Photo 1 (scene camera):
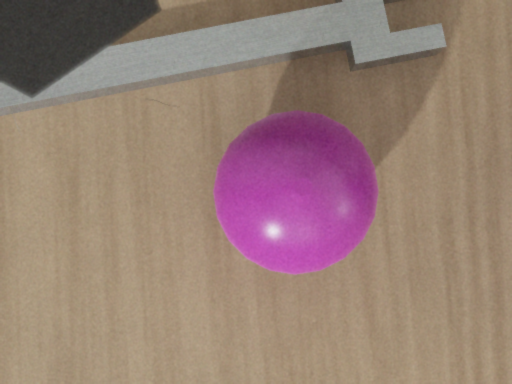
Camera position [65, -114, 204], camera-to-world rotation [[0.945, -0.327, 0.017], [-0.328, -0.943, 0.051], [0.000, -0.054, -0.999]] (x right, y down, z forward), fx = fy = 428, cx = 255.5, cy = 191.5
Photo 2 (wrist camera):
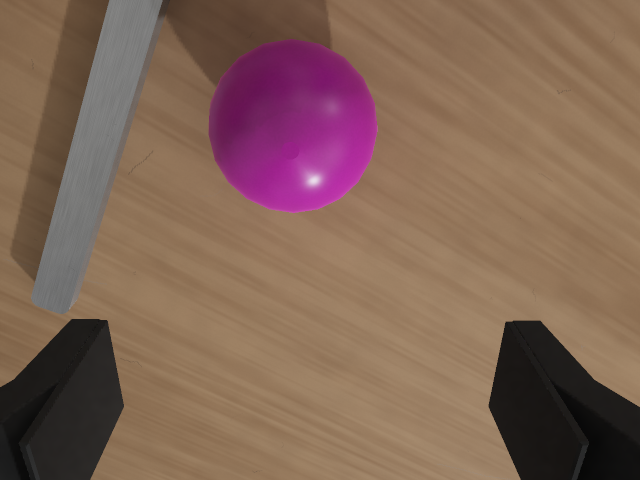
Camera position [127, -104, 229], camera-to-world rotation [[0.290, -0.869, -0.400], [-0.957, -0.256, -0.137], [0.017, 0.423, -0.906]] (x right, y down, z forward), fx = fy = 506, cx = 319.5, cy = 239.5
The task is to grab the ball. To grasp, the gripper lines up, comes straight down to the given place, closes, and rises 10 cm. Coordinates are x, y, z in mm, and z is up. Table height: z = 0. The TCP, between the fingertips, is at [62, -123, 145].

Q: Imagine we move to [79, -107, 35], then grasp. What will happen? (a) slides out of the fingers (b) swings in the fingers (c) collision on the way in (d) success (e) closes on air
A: d
